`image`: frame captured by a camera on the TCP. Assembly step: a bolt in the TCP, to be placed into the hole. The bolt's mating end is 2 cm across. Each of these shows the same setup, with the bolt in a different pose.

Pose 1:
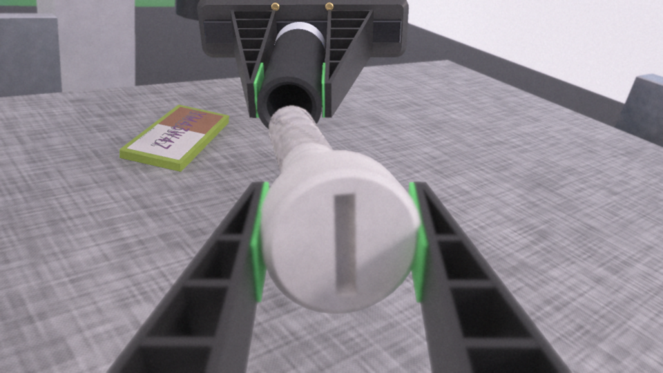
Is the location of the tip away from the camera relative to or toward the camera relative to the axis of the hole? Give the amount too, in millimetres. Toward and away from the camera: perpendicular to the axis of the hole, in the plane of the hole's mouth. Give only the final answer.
0 mm

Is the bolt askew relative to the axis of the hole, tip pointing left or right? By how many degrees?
Left, 8°

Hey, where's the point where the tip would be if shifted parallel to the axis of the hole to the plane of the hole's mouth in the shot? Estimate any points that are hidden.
[294, 107]

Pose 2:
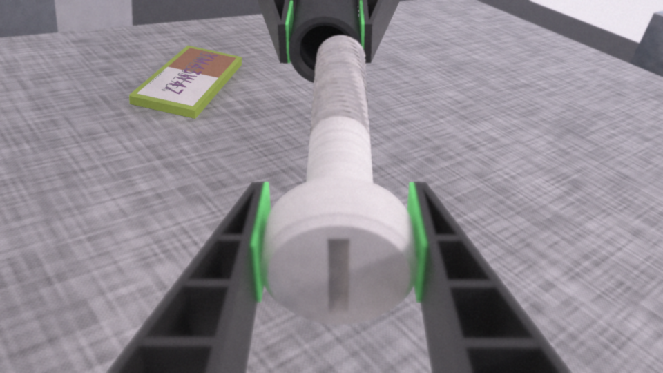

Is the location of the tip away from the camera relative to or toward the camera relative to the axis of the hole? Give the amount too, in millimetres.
Toward, 1 mm

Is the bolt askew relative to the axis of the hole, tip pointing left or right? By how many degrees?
0°

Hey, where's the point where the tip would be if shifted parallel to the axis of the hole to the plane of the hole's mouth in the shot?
[340, 50]
